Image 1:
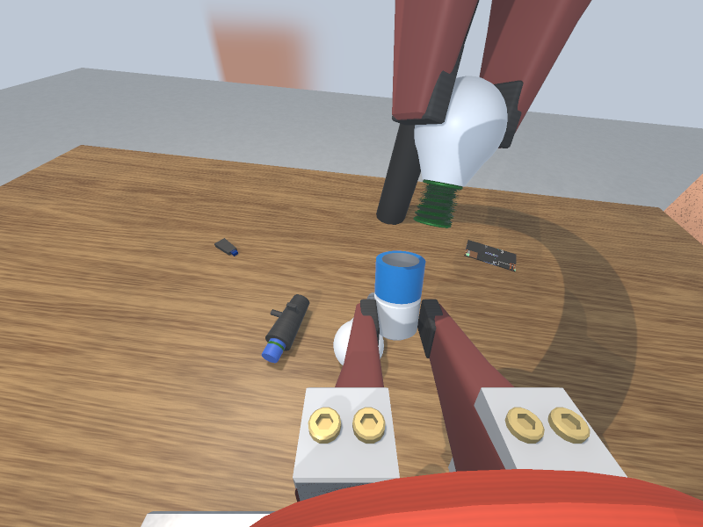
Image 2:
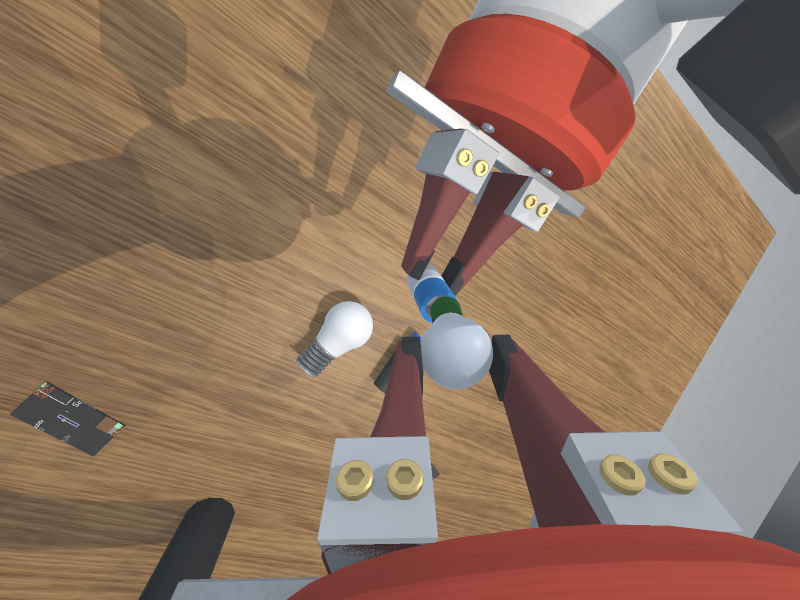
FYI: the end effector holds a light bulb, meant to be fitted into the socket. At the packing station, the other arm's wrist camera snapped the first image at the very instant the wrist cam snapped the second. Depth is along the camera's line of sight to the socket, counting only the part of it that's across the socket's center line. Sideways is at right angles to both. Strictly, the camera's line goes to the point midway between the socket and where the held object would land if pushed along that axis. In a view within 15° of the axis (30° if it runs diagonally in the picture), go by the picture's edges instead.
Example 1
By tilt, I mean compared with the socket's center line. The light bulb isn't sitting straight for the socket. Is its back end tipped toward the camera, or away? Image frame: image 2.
Toward
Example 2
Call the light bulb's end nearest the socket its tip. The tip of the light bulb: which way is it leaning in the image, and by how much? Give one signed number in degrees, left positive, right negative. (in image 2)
-10°
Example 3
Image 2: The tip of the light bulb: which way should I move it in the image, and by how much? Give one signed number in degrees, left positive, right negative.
10°
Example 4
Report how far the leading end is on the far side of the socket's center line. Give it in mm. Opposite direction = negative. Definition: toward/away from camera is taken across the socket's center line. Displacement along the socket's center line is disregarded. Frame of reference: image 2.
-9.8
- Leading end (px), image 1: (431, 223)
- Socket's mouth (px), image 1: (400, 259)
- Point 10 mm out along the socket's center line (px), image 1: (402, 231)
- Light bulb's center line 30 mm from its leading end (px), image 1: (462, 113)
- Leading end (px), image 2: (445, 308)
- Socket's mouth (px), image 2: (439, 307)
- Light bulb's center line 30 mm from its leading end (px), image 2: (457, 360)
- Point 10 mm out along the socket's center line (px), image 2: (446, 320)
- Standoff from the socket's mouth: 14.7 mm
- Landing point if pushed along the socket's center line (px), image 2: (434, 290)
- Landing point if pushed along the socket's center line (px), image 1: (425, 267)
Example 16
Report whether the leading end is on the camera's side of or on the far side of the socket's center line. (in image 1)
Camera's side
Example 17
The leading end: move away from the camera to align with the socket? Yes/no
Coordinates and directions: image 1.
Yes
